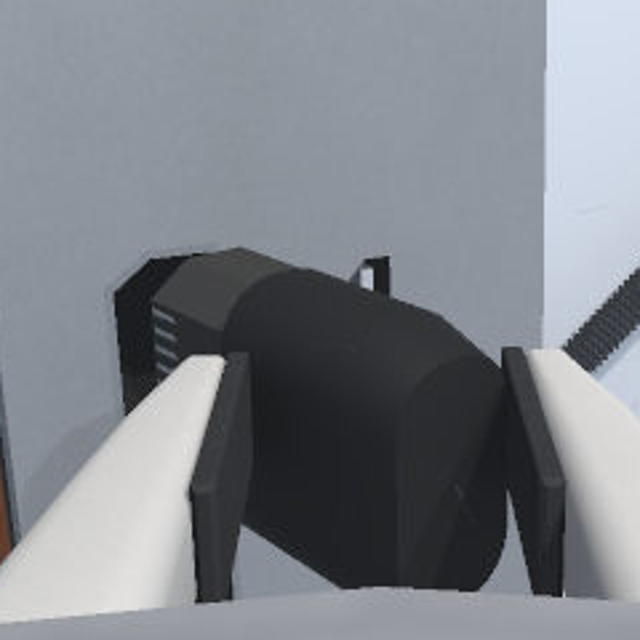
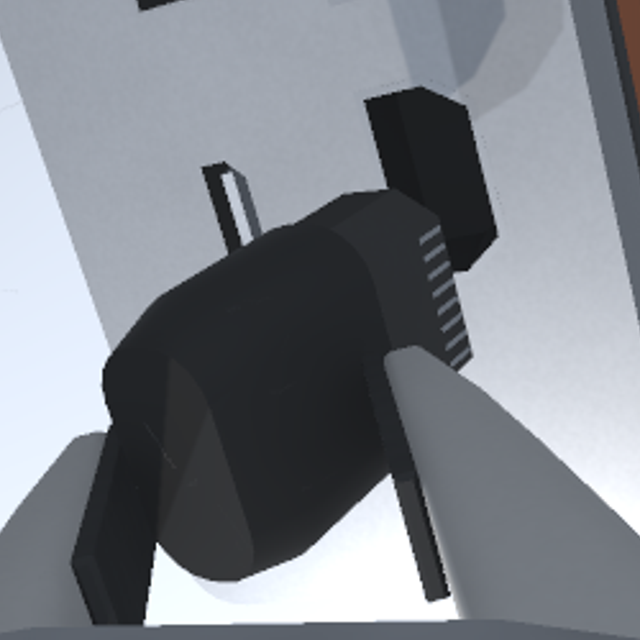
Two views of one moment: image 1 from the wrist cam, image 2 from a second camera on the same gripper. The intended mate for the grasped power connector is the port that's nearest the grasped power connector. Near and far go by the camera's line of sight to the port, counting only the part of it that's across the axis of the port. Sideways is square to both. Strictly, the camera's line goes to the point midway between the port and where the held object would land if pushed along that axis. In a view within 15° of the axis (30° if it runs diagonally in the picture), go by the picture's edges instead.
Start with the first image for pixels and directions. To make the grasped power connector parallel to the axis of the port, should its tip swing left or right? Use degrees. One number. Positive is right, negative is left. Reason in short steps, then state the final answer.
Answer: Tip at (200, 359)
30 mm back along its center line: (419, 468)
If it were straight, that would be at (291, 504)
The difference has a component of 130.8 px right
At about 14.08 px/mm, that's 130.8 / 14.08 = 9.3 mm
Its rear end leans asin(9.3 / 30) = 18° that way, so its tip points left
Final answer: +18

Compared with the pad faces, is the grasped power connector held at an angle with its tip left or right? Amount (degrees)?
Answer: left, 39 degrees

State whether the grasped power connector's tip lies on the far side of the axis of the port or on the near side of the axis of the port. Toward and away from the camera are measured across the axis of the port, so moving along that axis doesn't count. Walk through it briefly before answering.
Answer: The first image: tip at (200, 359), port at (167, 350)
The second image: tip at (413, 288), port at (435, 182)
Let g be the gap along the axis, d the offset away from the first image's camera, and s the offset to the right in the first image
s ≈ 2.3 mm
In the first image it looks 2.2 mm out along the axis: 0.38 g + 0.93 d - 0.02 s = 2.2
In the second image it looks 9.2 mm out along the axis: 0.33 g - 0.32 d + 0.89 s = 9.2
Solving: g = 17.2 mm, d = -4.6 mm
Final answer: near side
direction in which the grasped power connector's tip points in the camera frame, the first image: [-0.63, -0.21, 0.74]
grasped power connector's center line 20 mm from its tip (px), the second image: (287, 384)
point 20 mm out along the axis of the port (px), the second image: (394, 244)
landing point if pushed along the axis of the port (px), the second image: (445, 229)
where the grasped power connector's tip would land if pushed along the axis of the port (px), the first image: (165, 302)

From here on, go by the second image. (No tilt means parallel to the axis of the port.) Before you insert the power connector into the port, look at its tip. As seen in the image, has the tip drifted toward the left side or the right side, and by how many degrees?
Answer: The right side, 14 degrees

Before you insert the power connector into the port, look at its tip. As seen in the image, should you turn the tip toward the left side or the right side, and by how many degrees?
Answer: The left side, 14 degrees
